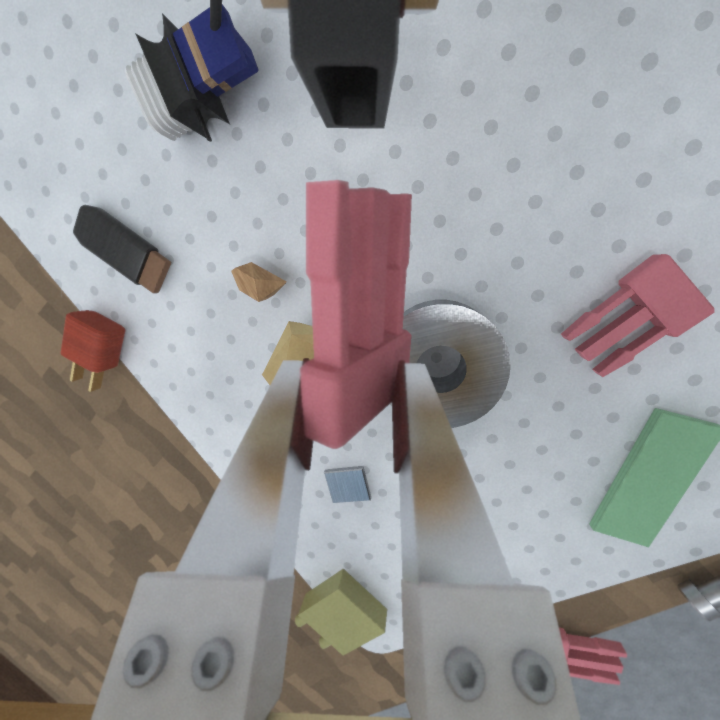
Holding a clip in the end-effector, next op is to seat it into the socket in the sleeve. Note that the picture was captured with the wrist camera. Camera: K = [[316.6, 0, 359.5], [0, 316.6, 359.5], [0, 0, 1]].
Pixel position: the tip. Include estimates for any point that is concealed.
(366, 189)

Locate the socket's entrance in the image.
(351, 103)

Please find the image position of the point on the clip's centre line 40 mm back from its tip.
(362, 393)

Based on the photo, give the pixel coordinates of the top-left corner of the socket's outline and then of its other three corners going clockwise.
(311, 65), (379, 66), (374, 126), (335, 125)

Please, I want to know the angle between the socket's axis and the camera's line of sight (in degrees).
76.3°

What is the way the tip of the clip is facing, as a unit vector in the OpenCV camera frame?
[0.01, -0.92, -0.39]

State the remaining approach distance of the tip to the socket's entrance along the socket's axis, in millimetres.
11.8 mm

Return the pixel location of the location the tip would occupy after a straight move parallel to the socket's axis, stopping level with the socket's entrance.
(368, 104)

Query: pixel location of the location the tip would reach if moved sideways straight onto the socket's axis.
(351, 189)

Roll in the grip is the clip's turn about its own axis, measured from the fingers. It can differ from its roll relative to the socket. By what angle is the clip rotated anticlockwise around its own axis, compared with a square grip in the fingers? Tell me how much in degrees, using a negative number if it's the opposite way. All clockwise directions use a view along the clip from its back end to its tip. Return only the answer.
31.7

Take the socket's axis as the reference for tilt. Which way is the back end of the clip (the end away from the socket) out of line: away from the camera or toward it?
Toward it

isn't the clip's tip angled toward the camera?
no

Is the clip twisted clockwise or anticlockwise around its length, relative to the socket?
Anticlockwise
